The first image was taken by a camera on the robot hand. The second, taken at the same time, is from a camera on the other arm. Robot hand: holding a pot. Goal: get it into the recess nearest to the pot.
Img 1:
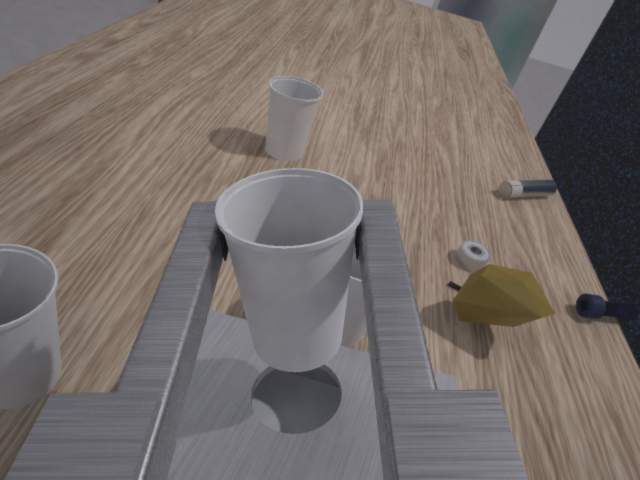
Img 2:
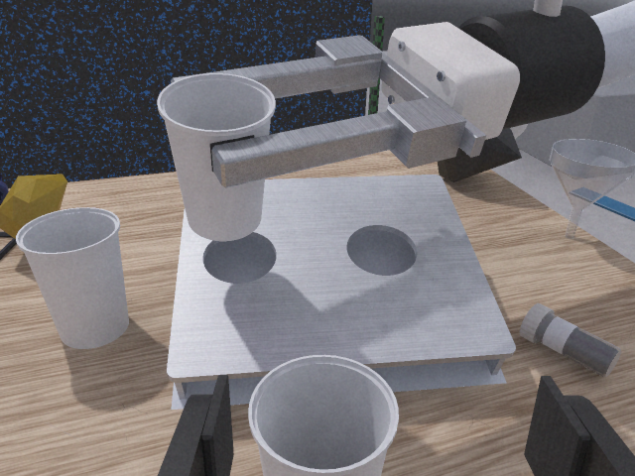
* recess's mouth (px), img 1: (296, 392)
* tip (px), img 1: (297, 335)
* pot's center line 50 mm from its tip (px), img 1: (291, 238)
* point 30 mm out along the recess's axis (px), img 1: (293, 345)
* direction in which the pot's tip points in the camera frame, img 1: [0.01, 0.80, 0.60]
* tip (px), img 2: (224, 216)
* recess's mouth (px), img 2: (239, 255)
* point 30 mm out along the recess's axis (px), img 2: (236, 215)
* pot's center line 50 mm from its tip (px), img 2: (219, 130)
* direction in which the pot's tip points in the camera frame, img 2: [-0.08, 0.71, 0.70]
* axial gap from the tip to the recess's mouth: 30 mm
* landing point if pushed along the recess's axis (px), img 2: (229, 256)
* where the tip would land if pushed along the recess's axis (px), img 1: (300, 382)
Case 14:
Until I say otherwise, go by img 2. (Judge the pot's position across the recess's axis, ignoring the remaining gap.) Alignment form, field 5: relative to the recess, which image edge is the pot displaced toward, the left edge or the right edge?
Left edge
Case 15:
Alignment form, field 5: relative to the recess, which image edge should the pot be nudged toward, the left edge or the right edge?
Right edge
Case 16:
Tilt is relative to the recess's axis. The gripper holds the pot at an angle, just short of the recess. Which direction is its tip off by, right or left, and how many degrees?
Left, 2 degrees
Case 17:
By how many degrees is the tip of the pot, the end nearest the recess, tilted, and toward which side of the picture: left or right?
2° to the left
